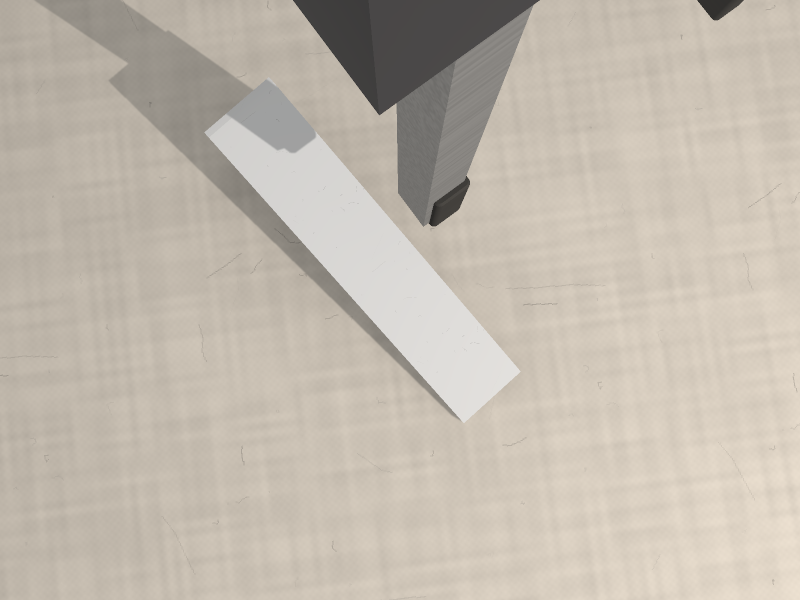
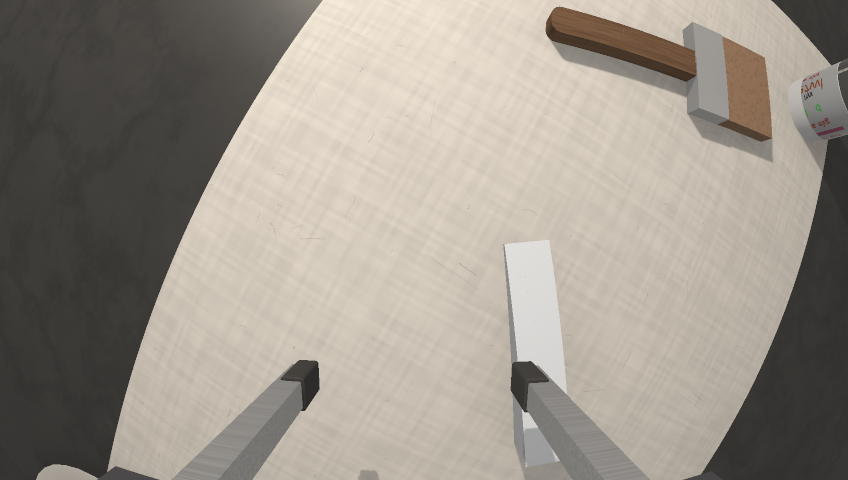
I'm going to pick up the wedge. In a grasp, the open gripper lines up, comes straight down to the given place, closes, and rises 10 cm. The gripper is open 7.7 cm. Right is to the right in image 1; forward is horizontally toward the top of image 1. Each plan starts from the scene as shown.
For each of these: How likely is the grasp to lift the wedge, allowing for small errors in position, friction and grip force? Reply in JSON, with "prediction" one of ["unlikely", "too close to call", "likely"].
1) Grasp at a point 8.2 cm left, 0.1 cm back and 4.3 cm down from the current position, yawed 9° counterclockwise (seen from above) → {"prediction": "likely"}
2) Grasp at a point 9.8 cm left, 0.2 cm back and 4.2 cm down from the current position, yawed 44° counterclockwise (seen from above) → {"prediction": "unlikely"}
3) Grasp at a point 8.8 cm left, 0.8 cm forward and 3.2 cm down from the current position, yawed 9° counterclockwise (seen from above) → {"prediction": "likely"}
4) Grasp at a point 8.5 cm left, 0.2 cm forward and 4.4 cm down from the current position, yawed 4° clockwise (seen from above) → {"prediction": "likely"}
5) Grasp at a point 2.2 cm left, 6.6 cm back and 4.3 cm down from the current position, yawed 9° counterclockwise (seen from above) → {"prediction": "too close to call"}
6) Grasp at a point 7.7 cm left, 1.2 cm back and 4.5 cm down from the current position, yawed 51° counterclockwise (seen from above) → {"prediction": "likely"}
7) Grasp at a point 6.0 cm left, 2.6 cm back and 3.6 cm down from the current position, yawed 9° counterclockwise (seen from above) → {"prediction": "likely"}
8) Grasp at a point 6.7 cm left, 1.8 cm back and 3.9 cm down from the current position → {"prediction": "likely"}
